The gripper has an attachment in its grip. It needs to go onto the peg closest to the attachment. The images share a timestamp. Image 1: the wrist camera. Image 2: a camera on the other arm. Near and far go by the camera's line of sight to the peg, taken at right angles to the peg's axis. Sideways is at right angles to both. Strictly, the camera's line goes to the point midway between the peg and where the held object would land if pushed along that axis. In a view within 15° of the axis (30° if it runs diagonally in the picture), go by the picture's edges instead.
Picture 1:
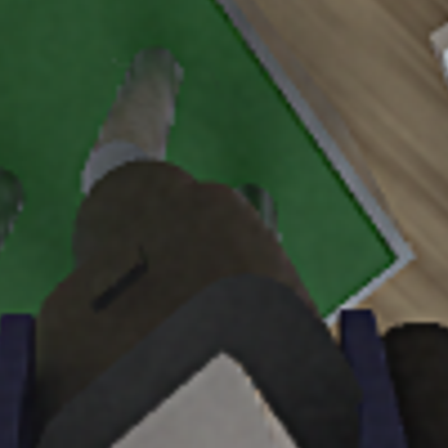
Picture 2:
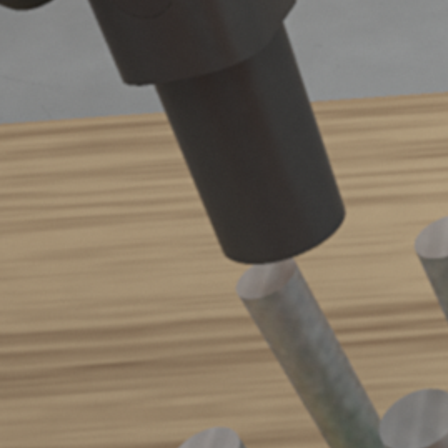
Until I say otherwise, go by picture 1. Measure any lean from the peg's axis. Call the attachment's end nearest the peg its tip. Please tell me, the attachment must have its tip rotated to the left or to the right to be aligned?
To the right.

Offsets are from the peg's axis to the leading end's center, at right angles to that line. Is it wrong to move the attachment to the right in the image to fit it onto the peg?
Yes

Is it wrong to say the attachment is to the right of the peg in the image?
No

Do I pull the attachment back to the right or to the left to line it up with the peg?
left

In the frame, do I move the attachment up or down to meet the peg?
up
